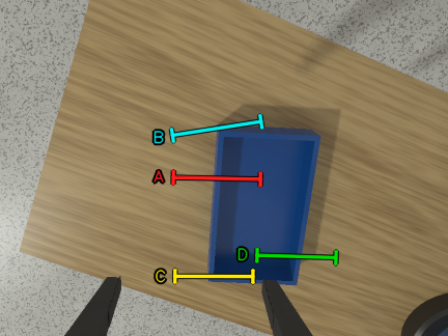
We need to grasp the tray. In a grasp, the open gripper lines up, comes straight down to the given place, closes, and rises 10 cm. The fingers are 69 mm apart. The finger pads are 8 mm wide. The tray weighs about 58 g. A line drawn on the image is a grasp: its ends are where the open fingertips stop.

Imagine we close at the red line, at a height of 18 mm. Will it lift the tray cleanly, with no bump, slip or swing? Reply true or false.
true
